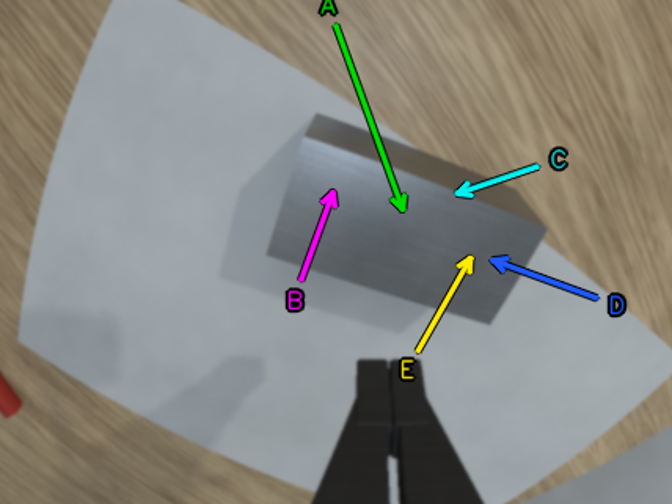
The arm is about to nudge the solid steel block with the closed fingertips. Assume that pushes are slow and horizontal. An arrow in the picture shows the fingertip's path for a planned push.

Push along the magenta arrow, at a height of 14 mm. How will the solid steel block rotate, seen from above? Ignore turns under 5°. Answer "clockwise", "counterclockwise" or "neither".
clockwise
